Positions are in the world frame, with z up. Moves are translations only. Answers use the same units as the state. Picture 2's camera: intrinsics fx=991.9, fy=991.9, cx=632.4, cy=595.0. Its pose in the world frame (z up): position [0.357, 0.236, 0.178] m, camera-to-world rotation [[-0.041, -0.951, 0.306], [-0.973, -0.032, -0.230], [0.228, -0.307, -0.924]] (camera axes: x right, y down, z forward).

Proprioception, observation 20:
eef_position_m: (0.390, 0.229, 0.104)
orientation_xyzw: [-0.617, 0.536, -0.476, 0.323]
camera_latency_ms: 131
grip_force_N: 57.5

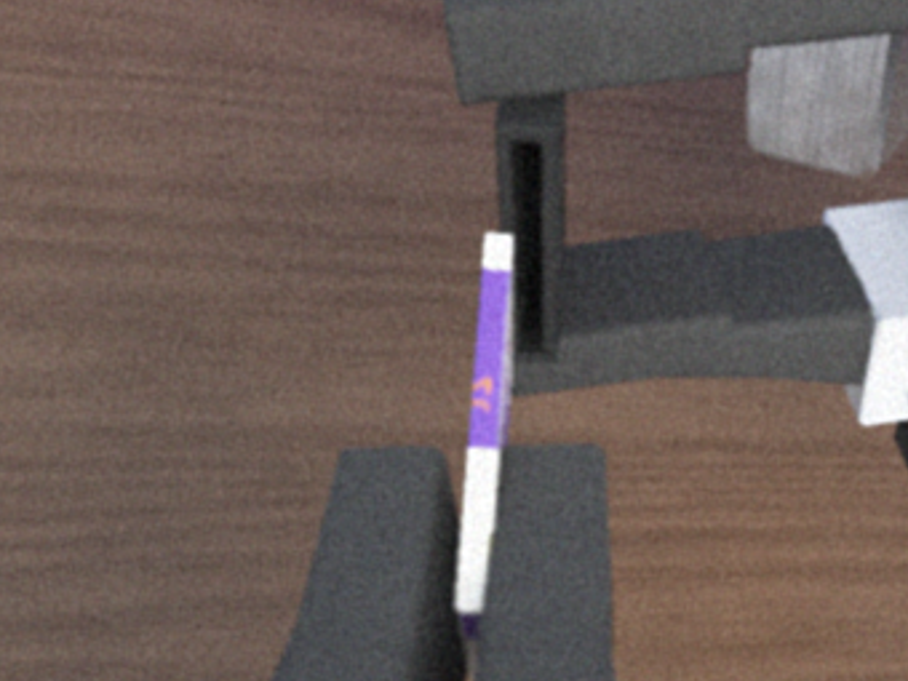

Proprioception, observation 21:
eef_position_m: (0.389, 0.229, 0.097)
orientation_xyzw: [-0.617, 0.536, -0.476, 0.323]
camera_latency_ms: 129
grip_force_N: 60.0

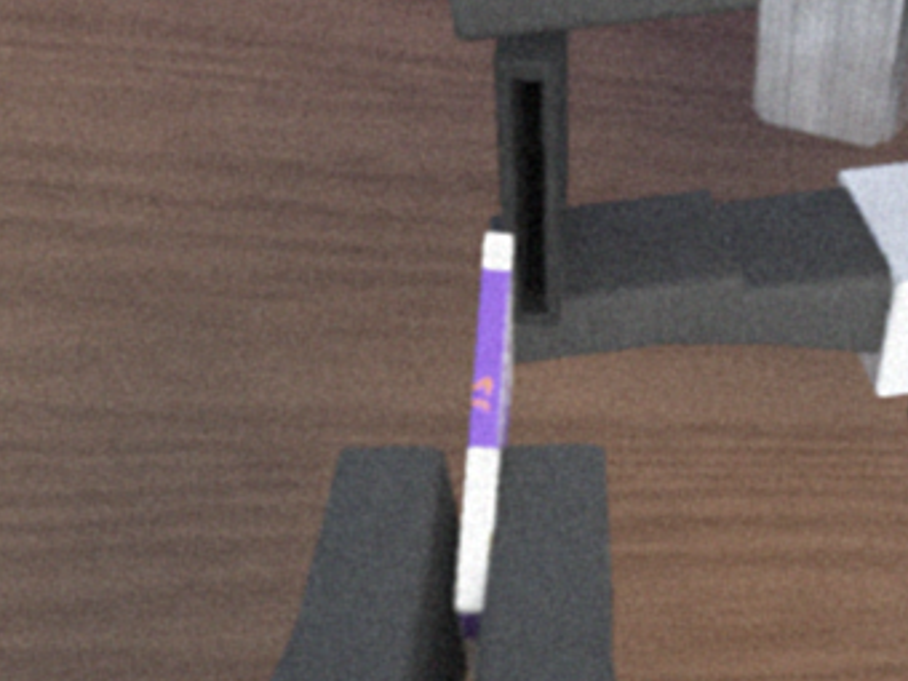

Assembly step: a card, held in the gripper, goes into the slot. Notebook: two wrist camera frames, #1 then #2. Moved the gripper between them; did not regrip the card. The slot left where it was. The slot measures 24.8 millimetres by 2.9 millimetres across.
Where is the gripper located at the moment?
(0.389, 0.229, 0.097)
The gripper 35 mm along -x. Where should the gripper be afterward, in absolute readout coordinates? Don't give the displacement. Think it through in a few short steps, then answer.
Now at (0.389, 0.229, 0.097)
Move by (-0.035, 0.000, 0.000)
x: 0.389 - 0.035 = 0.354
y: 0.229 + 0.000 = 0.229
z: 0.097 + 0.000 = 0.097
Final answer: (0.354, 0.229, 0.097)
